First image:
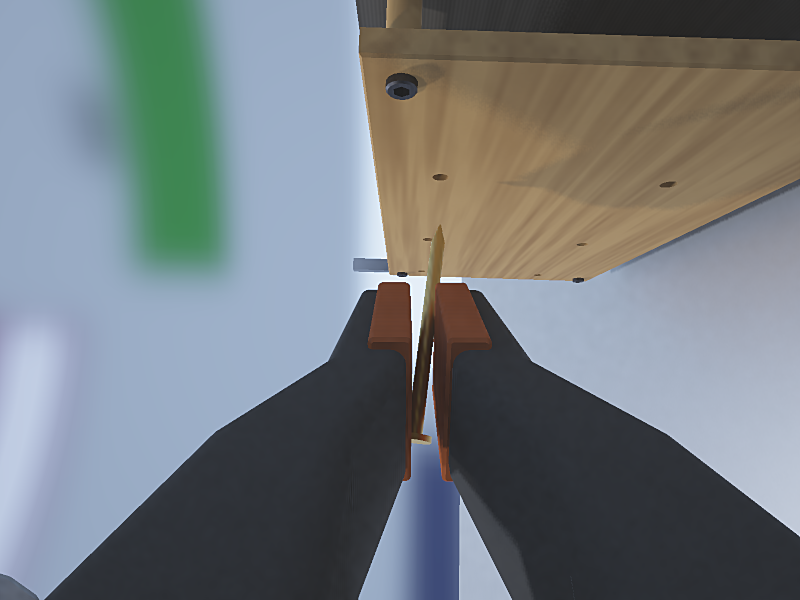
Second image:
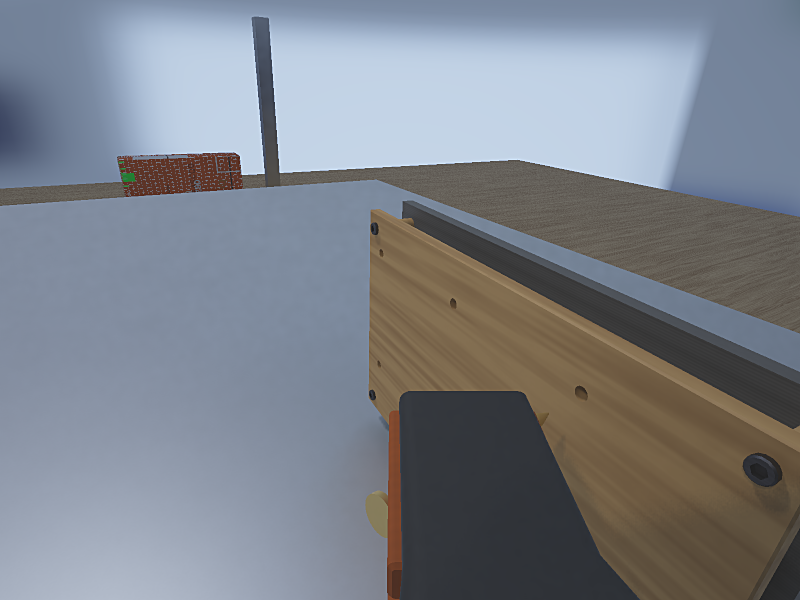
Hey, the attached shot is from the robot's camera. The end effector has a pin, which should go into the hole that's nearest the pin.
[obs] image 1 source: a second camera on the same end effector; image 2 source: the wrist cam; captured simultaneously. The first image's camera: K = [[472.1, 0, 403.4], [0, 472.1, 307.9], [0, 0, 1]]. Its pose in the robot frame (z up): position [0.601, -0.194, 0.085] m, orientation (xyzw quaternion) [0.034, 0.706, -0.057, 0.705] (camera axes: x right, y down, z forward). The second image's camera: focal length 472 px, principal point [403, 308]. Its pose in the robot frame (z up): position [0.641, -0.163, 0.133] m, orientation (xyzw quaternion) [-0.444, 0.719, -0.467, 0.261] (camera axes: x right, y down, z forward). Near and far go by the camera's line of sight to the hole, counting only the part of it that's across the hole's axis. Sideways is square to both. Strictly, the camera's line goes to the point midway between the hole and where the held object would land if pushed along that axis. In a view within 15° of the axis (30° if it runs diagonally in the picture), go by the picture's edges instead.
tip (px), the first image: [440, 225]
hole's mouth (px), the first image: [440, 177]
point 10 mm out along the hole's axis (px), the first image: [439, 224]
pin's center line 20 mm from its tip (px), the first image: [428, 318]
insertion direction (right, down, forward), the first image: [0.03, -0.99, 0.13]
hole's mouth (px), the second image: [581, 393]
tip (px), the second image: [548, 413]
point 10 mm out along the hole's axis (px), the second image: [543, 406]
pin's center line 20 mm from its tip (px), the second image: [482, 453]
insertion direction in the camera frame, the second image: [0.88, -0.17, 0.44]
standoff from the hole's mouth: 10.7 mm
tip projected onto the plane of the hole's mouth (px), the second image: [588, 399]
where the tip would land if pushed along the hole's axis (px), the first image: [441, 173]
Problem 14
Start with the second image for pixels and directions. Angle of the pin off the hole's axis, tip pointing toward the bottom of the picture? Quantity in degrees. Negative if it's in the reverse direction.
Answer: -7
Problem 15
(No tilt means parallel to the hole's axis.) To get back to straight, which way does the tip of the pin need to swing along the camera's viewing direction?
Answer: Toward the camera
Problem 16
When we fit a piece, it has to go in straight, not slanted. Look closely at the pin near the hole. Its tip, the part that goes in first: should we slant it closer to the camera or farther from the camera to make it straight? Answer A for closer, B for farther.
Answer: A
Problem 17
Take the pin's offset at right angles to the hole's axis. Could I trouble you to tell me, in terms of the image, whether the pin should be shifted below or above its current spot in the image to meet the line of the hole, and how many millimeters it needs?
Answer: Above, 1.4 mm
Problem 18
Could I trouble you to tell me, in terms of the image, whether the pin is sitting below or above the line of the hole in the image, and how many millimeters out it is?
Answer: Below, 1.4 mm
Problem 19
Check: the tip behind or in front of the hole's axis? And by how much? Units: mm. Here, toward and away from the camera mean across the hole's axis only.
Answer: in front, 1.3 mm
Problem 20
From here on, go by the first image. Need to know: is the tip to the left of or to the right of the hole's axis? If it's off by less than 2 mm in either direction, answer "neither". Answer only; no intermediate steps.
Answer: neither
